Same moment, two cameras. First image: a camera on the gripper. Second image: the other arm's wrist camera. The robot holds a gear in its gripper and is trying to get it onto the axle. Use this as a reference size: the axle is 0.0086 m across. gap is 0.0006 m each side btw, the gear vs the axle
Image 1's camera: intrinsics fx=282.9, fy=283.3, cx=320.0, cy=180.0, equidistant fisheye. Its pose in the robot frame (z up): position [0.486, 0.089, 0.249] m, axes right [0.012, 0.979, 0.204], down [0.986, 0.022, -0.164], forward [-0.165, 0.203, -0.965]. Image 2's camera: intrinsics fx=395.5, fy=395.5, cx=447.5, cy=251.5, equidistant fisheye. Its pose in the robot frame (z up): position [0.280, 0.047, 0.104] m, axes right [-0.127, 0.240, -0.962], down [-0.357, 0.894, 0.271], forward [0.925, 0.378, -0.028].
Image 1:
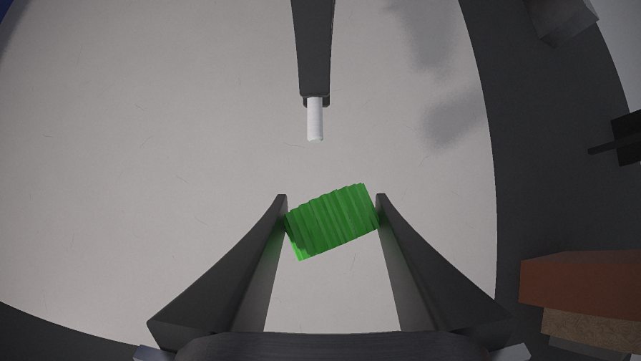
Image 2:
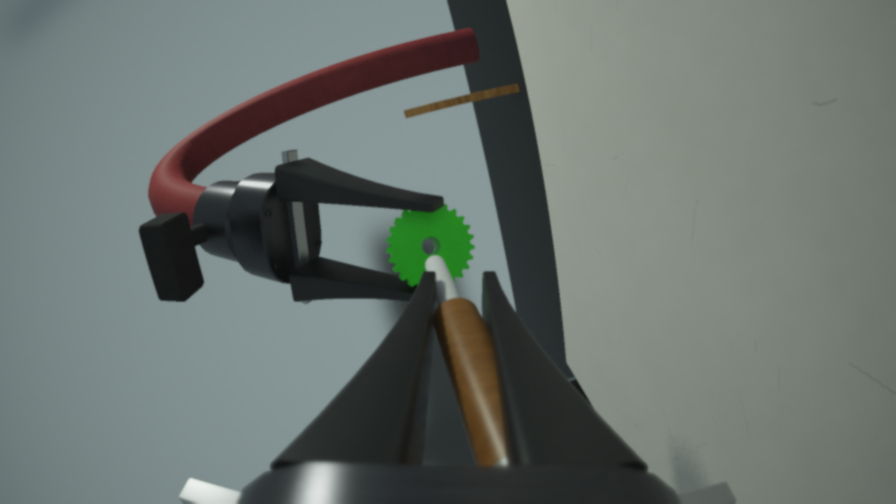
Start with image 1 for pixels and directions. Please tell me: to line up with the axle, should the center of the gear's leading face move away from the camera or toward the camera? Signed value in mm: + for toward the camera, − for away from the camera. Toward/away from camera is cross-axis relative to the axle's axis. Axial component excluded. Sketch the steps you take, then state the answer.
Image 1: leading end at [322, 202], axle at [315, 141]
Image 2: leading end at [431, 245], axle at [434, 263]
Let g be the gap along the axis, d the offset away from image 1's camera, and s the offset to the right in image 1
s ≈ 3.3 mm
In image 1 it looks 31.4 mm out along the axis: 0.94 g + 0.35 d = 31.4
In image 2 it looks 1.7 mm across the axis (right is positive): 0.96 d - 0.29 s = 1.7
Solving: g = 32.4 mm, d = 2.8 mm
Answer: 2.8
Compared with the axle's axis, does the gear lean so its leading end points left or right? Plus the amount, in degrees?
left, 21°
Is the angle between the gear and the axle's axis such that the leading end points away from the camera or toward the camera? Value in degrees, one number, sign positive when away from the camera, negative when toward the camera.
1
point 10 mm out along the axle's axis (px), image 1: [315, 159]
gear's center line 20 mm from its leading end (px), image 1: [337, 237]
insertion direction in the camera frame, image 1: [-0.02, -0.98, 0.21]
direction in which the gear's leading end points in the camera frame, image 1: [-0.38, -0.90, 0.21]
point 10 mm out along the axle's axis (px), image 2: [431, 255]
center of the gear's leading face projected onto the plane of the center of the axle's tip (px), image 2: [441, 269]
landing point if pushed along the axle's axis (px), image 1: [321, 143]
